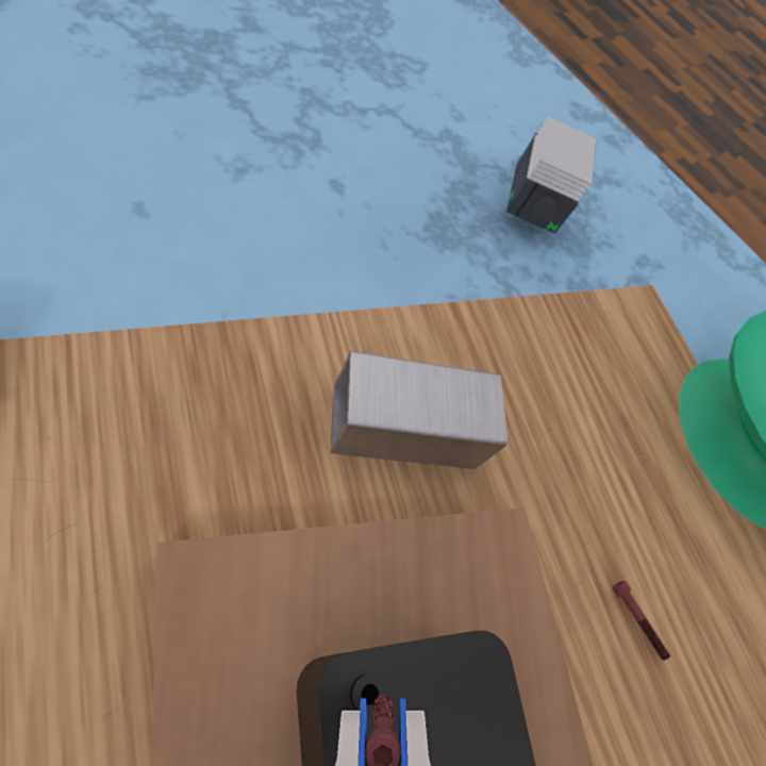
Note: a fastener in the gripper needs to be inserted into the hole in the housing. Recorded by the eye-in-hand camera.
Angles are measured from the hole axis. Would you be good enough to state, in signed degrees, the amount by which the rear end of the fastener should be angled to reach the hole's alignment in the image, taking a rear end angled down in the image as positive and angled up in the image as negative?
-13.8°

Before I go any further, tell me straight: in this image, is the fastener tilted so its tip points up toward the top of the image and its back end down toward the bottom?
Yes

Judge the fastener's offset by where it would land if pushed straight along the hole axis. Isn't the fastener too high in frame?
No

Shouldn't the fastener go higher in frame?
Yes

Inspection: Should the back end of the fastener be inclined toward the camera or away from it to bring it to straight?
The back end should be inclined 15.0° away from the camera.

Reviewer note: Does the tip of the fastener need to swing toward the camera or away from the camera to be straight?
The tip needs to swing 15.0° toward the camera.

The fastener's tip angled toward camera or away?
away
